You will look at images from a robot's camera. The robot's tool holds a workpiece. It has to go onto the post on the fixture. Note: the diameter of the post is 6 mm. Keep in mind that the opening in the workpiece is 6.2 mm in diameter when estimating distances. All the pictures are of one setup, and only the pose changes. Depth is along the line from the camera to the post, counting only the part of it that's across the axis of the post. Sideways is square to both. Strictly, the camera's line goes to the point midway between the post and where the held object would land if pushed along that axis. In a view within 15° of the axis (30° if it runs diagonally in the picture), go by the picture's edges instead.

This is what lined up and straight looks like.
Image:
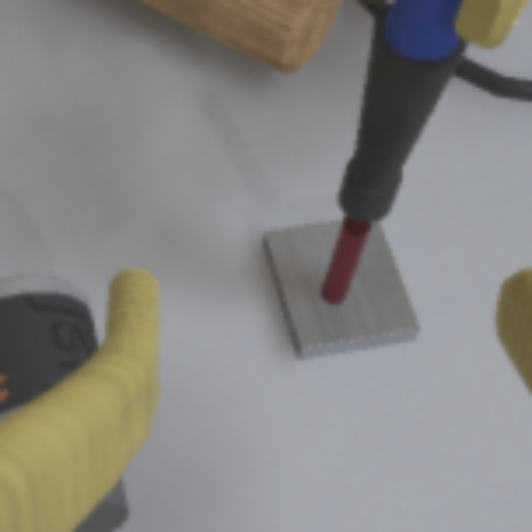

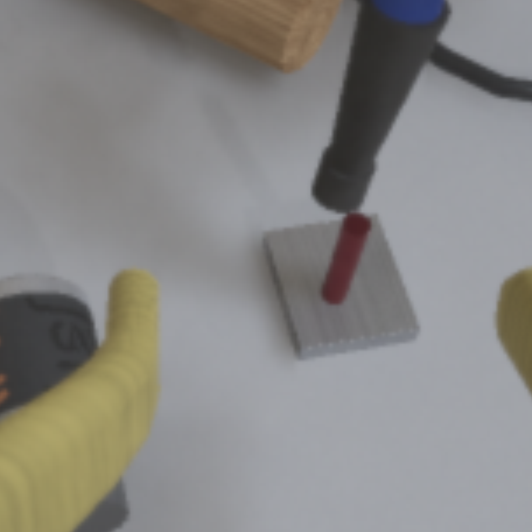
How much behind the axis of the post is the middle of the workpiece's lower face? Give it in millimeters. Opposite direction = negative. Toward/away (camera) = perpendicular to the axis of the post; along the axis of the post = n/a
1.2
